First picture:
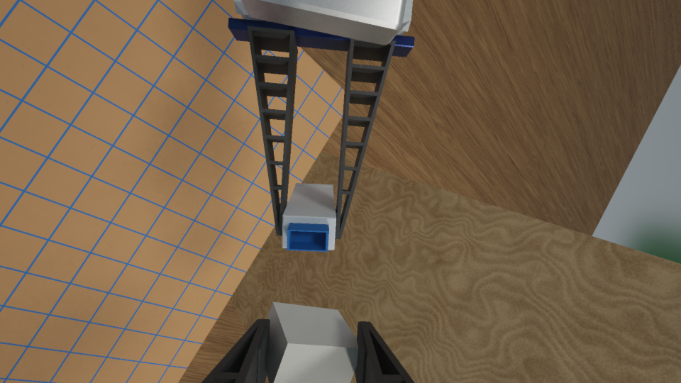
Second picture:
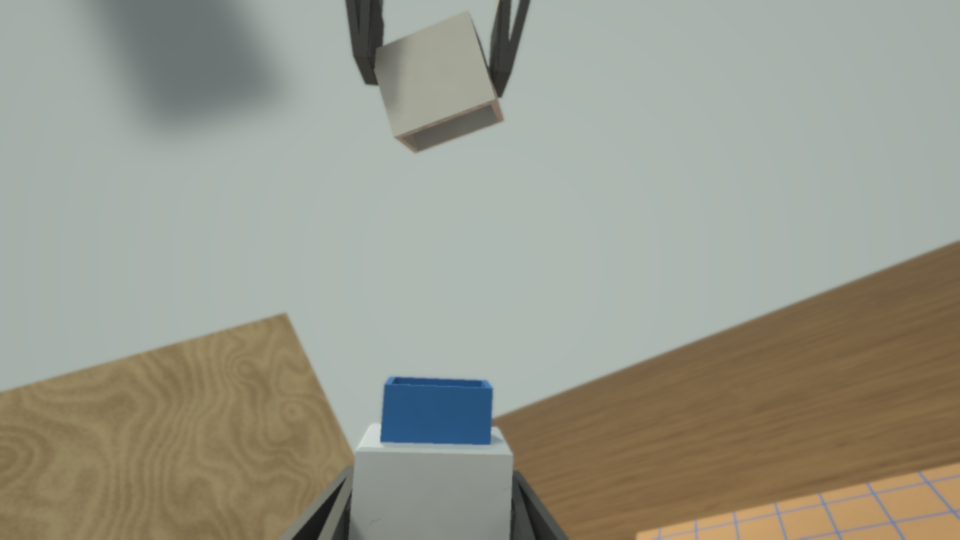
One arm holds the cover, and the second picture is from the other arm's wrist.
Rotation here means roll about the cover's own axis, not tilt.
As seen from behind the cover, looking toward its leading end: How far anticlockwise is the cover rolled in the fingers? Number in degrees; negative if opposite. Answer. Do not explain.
-17

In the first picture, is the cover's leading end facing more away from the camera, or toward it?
away

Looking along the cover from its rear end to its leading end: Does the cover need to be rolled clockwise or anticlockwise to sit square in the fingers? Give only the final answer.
anticlockwise

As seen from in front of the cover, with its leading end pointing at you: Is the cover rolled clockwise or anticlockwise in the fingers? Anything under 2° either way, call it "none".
anticlockwise

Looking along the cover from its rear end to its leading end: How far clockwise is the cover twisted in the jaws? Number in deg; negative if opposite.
17
